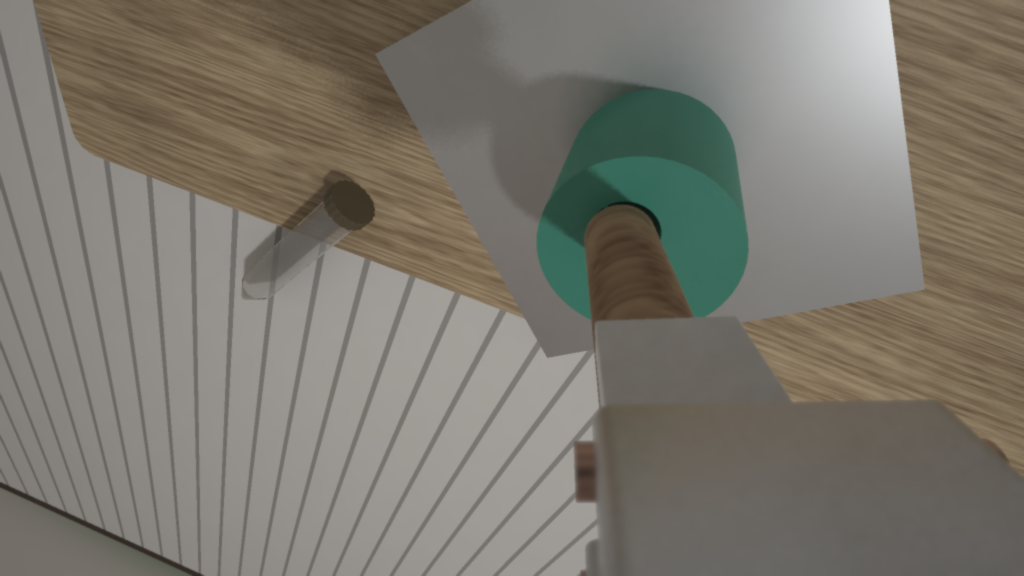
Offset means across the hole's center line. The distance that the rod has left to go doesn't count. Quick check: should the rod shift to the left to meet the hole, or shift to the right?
It should shift to the right.

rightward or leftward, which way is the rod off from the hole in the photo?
leftward

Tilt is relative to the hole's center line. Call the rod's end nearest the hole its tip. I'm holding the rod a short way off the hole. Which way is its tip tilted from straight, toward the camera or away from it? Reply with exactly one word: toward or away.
away

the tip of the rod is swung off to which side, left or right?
left

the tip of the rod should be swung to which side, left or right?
right

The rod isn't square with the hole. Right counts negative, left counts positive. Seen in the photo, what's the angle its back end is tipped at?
-9°
